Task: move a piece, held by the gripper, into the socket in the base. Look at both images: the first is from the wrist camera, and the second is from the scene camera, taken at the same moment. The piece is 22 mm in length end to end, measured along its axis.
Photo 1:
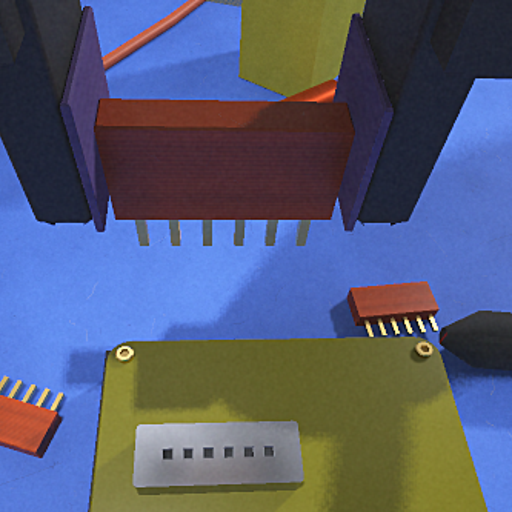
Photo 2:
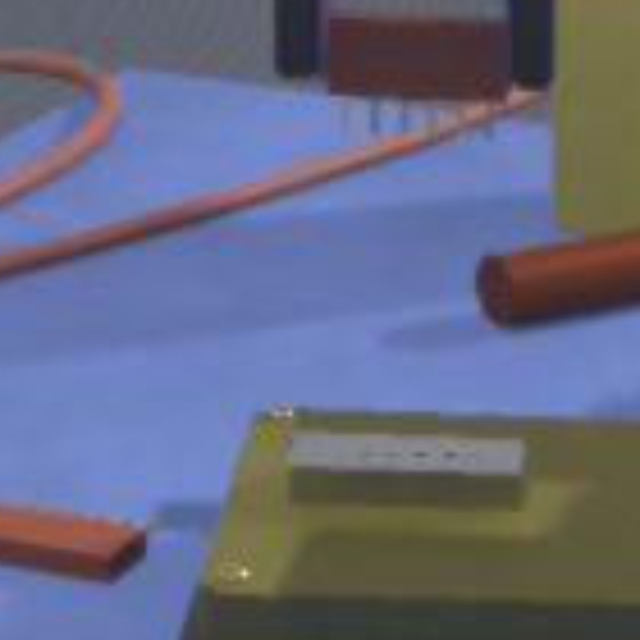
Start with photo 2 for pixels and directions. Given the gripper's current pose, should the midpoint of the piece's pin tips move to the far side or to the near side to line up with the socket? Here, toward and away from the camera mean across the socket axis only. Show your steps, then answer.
Photo 2: leading end at (418, 135), socket at (407, 452)
Photo 1: leading end at (223, 242), socket at (218, 452)
Let g be the gap along the axis, d the offset away from photo 2's camera, and s the offset to the right in photo 2
s ≈ 2.0 mm
In photo 2 it looks 57.4 mm out along the axis: 0.92 g + 0.39 d = 57.4
In photo 1 it looks 33.8 mm out along the axis: 0.33 g + 0.94 d + 0.11 s = 33.8
Solving: g = 55.5 mm, d = 16.2 mm
Answer: near side
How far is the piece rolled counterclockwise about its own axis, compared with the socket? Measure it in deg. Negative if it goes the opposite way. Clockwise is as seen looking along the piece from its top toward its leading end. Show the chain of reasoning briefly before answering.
Across its leading end, its midline runs from (342, 131) to (494, 138)
Matched to the socket, that would run from (342, 131) to (494, 138)
So it's rolled about 0°
Answer: 0
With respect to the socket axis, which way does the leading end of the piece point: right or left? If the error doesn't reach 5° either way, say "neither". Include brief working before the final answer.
Leading end at (418, 135)
20 mm back along its center line: (418, 27)
If it were straight, that would be at (418, 27)
The difference has a component of 0.0 px left
At about 5.72 px/mm, that's 0.0 / 5.72 = 0.0 mm
Its top leans asin(0.0 / 20) = 0° that way
Answer: neither
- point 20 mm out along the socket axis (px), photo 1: (219, 421)
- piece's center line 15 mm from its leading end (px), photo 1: (224, 161)
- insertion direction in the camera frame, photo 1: [-0.04, 0.49, 0.87]
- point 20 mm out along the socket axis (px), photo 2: (407, 350)
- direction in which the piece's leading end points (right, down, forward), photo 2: [-0.08, 0.91, 0.40]
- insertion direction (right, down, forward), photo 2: [-0.08, 0.91, 0.40]
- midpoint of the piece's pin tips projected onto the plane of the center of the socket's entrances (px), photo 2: (418, 419)
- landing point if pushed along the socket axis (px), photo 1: (219, 393)
